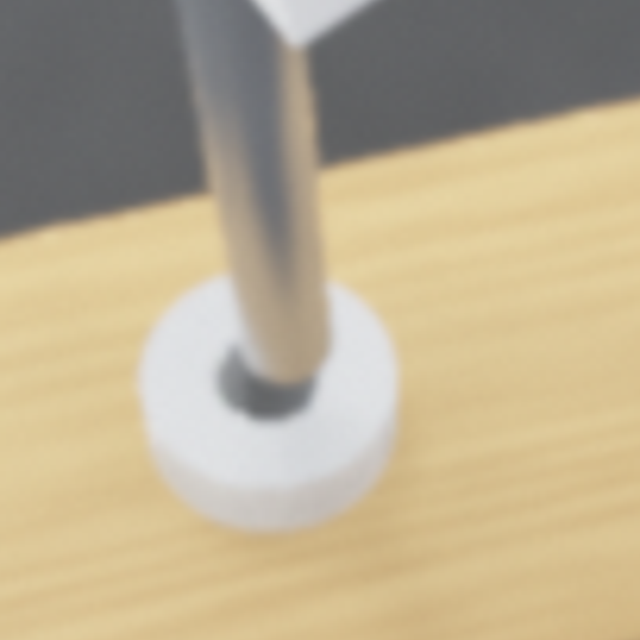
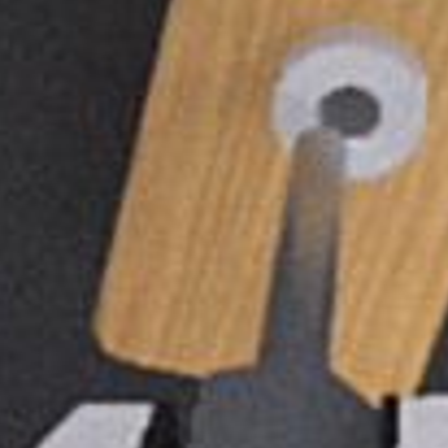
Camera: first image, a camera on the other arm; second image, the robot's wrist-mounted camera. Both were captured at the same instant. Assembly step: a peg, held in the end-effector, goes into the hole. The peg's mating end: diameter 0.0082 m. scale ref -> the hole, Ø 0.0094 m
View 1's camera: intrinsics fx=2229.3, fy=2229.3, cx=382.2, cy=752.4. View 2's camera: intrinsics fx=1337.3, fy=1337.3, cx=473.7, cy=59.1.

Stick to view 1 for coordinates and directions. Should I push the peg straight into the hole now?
Not yet. Tilt the peg's tail end 2 degrees right, pivoting on its tip. Shift the peg 2 mm left and 3 mm away from the camera. Then guide it straight in.
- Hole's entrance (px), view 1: (268, 376)
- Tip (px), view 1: (287, 340)
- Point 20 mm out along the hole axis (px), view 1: (257, 245)
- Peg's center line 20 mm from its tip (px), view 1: (268, 203)
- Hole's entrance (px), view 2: (349, 114)
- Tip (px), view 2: (320, 151)
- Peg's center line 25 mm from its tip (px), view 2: (308, 246)
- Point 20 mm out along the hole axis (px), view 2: (343, 186)
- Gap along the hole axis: 10 mm
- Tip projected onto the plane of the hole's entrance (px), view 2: (325, 116)
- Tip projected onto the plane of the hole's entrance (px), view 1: (291, 404)
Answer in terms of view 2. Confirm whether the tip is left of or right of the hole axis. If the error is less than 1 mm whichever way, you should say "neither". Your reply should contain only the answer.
Left
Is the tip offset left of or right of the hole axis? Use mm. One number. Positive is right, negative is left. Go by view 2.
-4
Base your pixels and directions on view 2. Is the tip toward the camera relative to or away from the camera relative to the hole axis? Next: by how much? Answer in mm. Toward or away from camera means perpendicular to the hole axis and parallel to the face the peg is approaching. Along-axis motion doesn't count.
1 mm away
